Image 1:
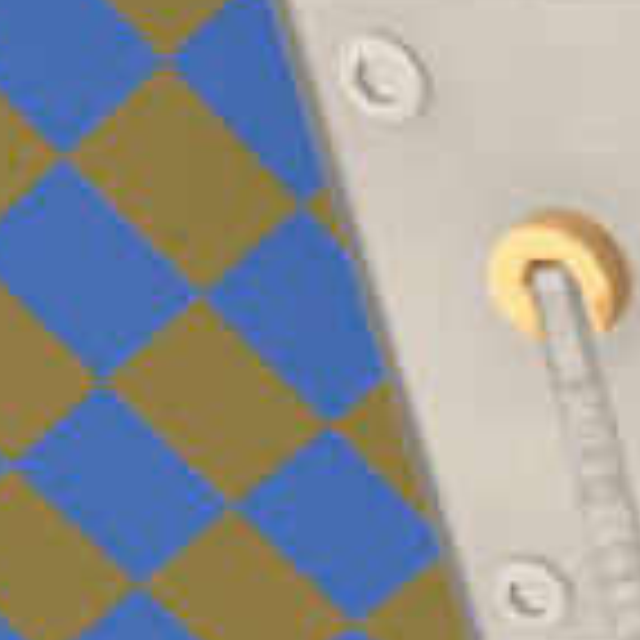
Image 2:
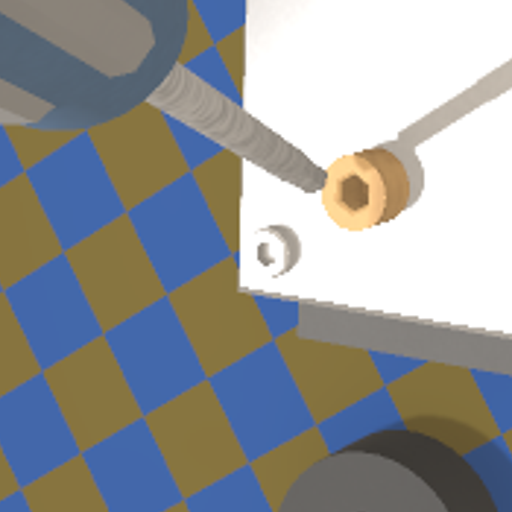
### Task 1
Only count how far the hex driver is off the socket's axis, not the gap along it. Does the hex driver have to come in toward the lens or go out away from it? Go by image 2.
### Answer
in
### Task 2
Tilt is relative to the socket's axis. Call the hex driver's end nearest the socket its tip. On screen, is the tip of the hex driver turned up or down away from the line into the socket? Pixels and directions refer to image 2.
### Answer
down
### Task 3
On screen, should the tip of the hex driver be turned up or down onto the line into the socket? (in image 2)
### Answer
up
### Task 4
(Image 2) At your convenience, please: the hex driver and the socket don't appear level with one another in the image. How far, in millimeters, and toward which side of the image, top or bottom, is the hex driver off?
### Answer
Toward the top, 3 mm
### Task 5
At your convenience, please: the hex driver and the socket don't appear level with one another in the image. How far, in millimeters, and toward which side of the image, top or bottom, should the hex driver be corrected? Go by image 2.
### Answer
Toward the bottom, 3 mm
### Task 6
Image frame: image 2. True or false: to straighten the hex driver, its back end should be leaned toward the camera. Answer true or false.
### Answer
false
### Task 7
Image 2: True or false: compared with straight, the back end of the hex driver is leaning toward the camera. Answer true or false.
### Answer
true
